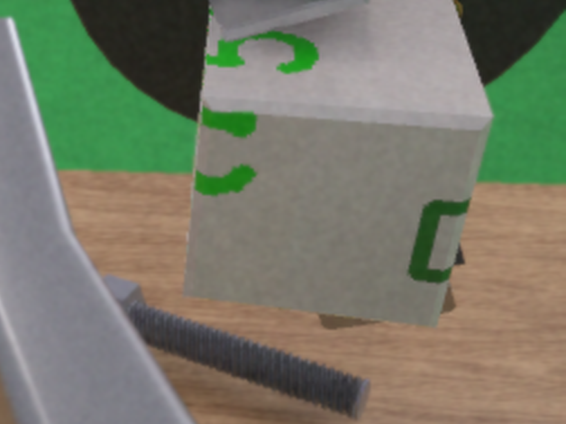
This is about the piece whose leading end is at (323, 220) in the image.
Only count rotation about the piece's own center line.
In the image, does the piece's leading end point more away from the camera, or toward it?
Toward

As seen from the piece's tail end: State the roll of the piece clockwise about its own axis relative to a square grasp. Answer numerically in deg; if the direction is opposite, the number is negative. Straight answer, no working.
-22
